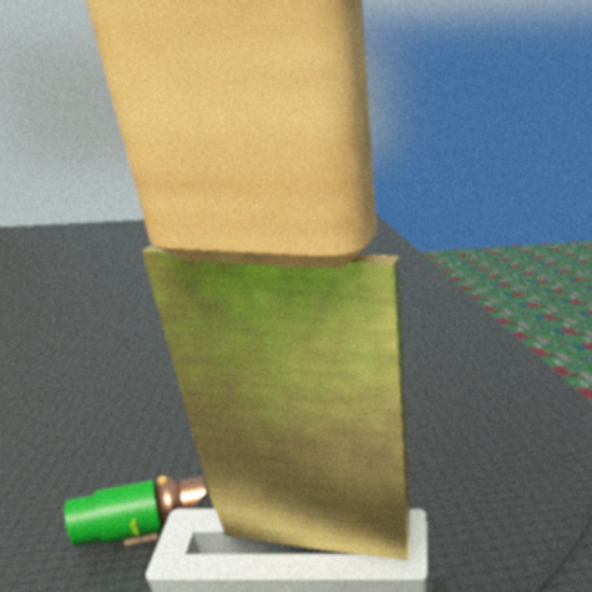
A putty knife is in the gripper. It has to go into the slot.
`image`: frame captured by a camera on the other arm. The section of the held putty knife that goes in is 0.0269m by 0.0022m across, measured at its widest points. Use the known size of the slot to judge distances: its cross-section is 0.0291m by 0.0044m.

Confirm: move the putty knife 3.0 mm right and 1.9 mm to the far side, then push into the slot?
Not yet. That move goes the wrong way. Swing the putty knife's back end 5 deg to the near side, pivoting on its tip. Roll it 12 deg counterclockwise, as seen from its back end. Move the putty knife 3.0 mm left and 1.9 mm to the far side. Then push it straight in.
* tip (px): [315, 545]
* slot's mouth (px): [292, 542]
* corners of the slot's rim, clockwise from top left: [192, 531], [396, 531], [396, 555], [184, 555]
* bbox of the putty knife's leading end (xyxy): [224, 530, 409, 560]
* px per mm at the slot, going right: 7.3
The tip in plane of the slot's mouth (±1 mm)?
yes
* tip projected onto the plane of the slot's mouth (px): [315, 548]
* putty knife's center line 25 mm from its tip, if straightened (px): [292, 400]
